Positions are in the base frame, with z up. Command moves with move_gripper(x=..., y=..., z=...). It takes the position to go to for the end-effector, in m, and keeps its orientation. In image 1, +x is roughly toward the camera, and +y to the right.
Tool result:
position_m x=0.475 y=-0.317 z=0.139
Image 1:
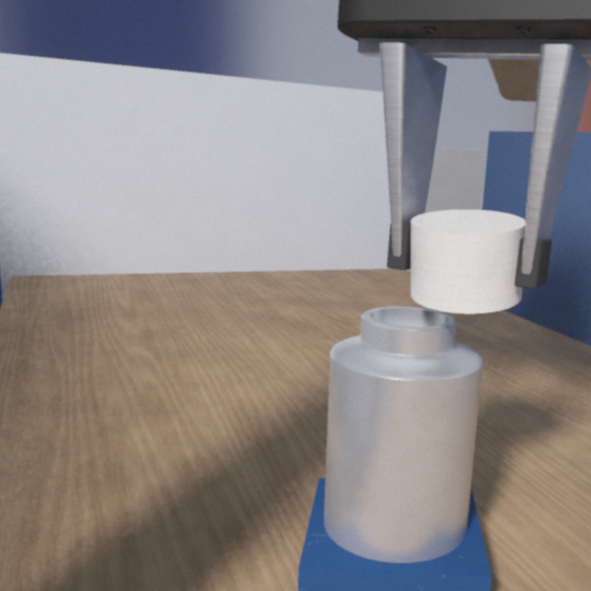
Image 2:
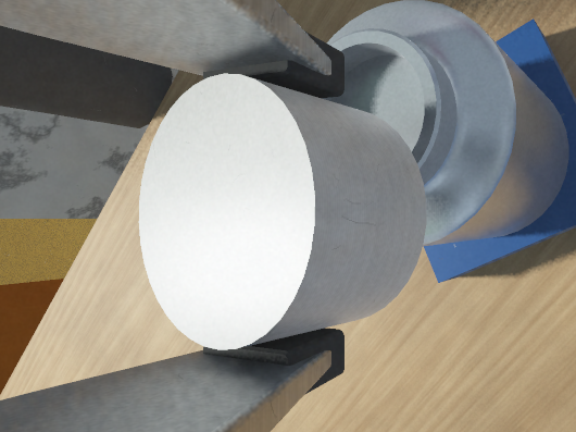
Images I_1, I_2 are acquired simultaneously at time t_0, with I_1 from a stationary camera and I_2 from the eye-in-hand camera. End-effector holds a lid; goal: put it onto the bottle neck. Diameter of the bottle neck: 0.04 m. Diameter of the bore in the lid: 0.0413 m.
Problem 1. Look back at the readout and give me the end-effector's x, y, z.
x=0.475 y=-0.317 z=0.139
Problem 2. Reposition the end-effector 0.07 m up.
move_gripper(x=0.475, y=-0.317, z=0.209)
